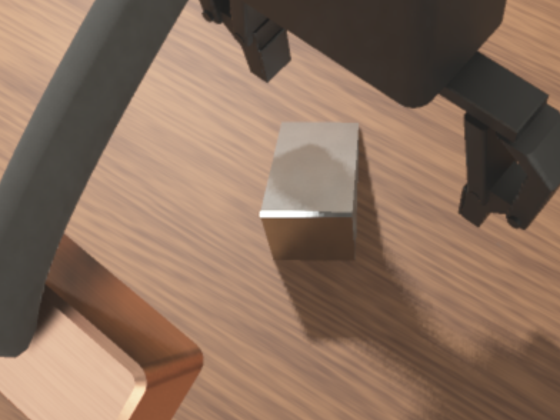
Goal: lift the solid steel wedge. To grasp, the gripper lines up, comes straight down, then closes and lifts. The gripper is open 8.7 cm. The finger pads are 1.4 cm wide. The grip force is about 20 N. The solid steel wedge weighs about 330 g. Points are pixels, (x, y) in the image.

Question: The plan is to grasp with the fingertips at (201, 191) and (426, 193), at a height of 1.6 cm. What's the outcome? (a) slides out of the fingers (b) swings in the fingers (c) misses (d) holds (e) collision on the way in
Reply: d
